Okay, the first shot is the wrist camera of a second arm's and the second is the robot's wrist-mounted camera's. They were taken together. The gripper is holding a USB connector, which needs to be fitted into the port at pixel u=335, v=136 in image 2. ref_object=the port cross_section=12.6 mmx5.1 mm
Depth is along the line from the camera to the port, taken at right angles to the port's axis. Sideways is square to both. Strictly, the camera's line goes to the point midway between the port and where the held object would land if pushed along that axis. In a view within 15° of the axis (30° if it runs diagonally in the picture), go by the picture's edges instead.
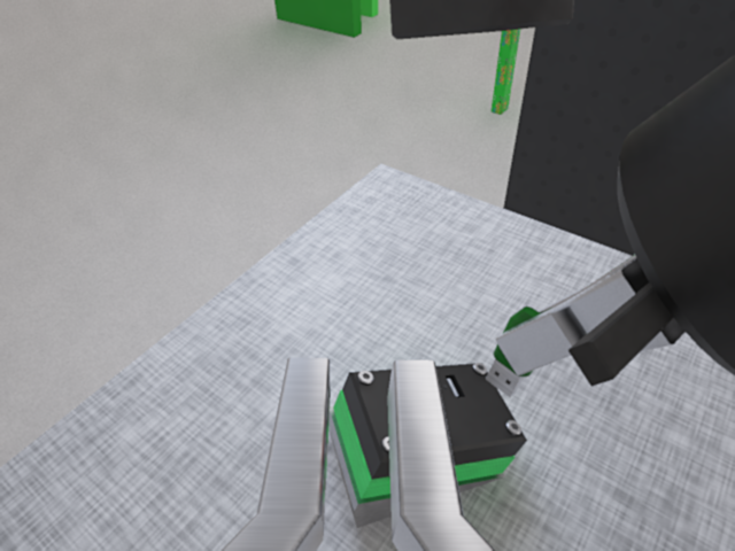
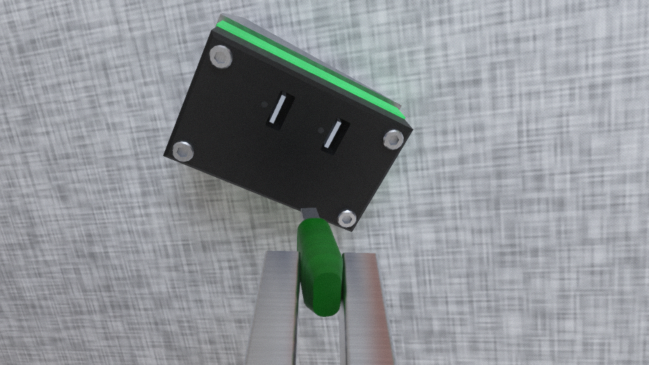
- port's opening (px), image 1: [455, 385]
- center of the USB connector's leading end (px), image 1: [500, 386]
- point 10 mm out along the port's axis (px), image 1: [463, 372]
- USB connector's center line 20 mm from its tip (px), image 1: [519, 348]
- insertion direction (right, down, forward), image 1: [-0.28, 0.75, 0.60]
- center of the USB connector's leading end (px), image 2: [308, 227]
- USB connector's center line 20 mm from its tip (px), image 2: [317, 259]
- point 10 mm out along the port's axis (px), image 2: [338, 147]
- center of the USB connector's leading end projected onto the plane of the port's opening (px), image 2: [304, 187]
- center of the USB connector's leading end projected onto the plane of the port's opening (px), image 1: [473, 425]

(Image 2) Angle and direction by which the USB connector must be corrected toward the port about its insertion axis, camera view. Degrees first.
25° clockwise

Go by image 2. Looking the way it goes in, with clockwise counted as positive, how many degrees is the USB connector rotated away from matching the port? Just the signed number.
-25

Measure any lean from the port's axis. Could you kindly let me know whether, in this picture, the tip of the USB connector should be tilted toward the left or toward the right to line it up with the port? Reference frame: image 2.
The tip should be tilted toward the right.

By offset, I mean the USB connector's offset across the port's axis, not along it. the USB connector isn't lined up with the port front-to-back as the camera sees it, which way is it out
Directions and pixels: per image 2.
back, away from the camera

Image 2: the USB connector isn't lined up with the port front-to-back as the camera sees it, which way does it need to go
forward, toward the camera

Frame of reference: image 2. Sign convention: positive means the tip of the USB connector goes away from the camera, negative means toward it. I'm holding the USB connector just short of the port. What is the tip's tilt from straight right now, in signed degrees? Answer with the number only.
6

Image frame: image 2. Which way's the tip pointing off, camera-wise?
Away from the camera.
